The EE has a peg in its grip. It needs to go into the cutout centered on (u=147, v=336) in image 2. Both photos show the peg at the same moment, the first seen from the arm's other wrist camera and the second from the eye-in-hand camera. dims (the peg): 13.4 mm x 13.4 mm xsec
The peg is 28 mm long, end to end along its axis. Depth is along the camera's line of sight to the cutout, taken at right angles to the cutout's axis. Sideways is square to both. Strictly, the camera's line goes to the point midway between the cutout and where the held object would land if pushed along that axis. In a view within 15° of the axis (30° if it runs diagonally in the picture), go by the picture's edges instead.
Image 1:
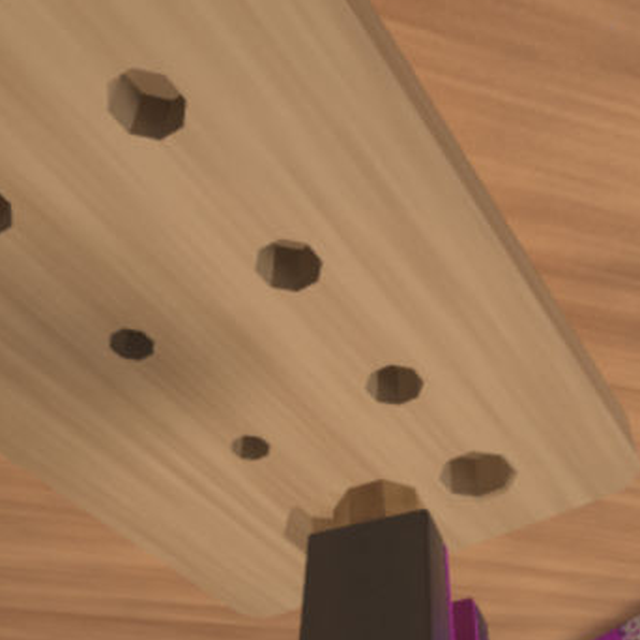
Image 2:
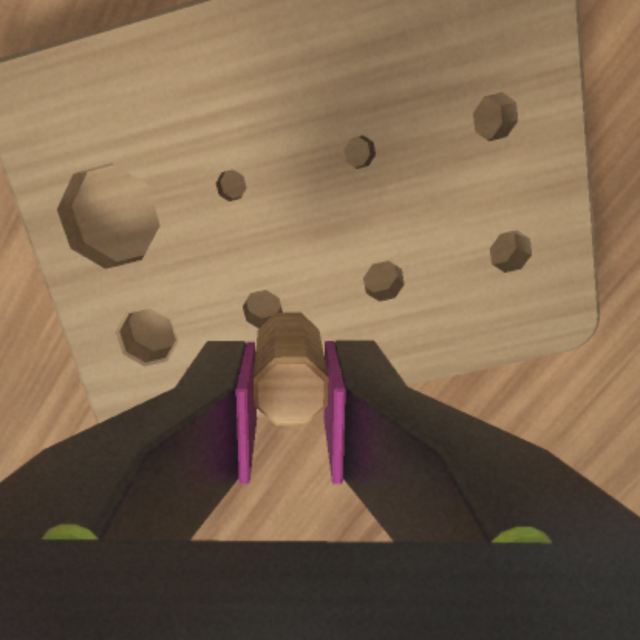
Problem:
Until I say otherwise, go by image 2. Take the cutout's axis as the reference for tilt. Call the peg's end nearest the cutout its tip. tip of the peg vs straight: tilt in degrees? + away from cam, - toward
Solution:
-3°
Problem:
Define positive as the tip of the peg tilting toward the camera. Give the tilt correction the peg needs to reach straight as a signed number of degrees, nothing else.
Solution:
-3
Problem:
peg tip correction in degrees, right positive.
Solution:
2
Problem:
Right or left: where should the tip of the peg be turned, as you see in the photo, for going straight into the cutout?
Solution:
right
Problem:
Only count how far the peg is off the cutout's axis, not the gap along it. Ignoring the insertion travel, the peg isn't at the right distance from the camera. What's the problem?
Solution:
It's too close to the camera.
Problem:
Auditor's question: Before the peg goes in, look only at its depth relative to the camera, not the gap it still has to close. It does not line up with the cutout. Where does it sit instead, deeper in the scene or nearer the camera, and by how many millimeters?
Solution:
Nearer the camera, 24 mm
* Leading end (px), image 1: (379, 504)
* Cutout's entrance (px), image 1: (476, 477)
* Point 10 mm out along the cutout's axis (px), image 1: (480, 516)
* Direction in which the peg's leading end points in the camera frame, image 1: [-0.12, -0.70, 0.71]
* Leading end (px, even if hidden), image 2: (288, 340)
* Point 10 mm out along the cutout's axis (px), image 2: (138, 347)
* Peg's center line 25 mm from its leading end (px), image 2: (290, 387)
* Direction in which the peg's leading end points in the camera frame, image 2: [0.02, -0.39, 0.92]
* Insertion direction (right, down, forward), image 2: [0.04, -0.34, 0.94]
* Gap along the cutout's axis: 32 mm
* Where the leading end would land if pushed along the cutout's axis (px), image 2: (288, 305)
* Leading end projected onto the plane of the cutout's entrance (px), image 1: (377, 361)
